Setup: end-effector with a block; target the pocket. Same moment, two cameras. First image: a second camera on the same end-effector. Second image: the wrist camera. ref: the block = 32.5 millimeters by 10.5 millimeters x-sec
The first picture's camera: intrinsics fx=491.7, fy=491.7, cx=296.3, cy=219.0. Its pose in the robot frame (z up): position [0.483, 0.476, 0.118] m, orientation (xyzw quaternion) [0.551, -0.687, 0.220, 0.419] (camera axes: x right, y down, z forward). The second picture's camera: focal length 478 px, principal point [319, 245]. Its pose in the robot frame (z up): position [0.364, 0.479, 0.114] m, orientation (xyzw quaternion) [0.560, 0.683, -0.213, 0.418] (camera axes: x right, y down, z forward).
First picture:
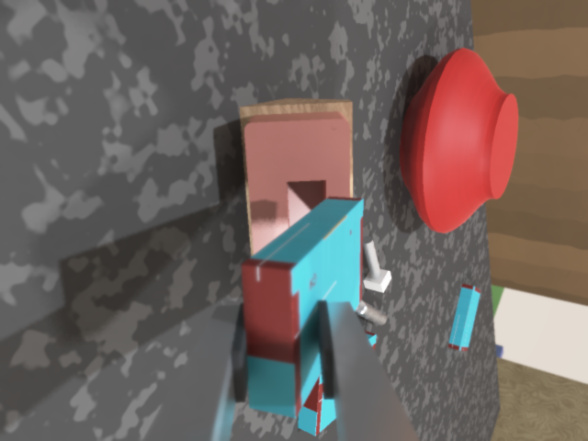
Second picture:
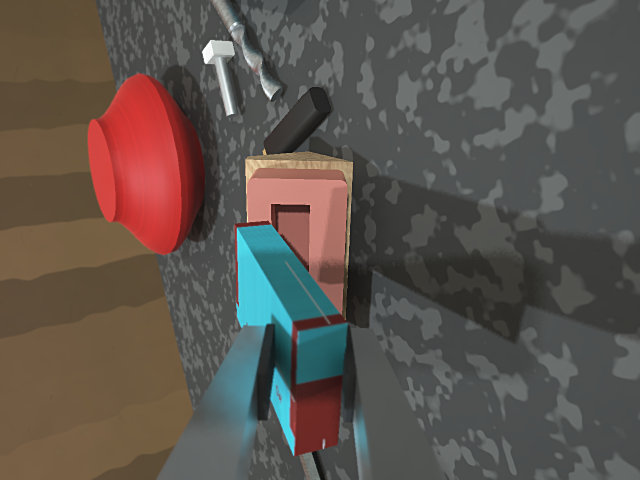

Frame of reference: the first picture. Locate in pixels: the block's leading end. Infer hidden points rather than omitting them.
[345, 248]

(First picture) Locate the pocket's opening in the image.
[307, 230]

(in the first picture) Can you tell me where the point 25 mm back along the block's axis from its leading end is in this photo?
[322, 277]

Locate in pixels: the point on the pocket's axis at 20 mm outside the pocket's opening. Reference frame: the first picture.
[309, 254]

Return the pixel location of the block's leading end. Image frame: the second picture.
[252, 269]

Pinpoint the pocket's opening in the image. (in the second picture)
[290, 253]

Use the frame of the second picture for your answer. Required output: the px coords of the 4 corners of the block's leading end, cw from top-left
[234, 223], [268, 220], [267, 311], [236, 316]

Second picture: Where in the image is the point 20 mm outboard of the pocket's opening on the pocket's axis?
[287, 275]

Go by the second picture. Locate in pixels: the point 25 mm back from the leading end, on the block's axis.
[273, 308]

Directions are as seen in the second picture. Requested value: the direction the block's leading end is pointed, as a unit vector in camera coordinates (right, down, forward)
[-0.35, -0.38, 0.85]

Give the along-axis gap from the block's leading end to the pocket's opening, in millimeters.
16

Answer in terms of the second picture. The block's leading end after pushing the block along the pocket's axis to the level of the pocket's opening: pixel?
[257, 252]

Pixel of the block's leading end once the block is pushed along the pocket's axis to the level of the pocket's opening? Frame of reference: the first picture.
[341, 229]

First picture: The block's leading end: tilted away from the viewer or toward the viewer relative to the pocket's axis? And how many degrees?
7° away

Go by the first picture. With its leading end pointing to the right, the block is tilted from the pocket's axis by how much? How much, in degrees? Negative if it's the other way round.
20

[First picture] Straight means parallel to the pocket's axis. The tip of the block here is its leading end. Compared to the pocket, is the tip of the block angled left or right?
Right.

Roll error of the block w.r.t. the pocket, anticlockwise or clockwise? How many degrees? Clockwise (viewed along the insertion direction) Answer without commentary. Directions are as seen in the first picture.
1° clockwise
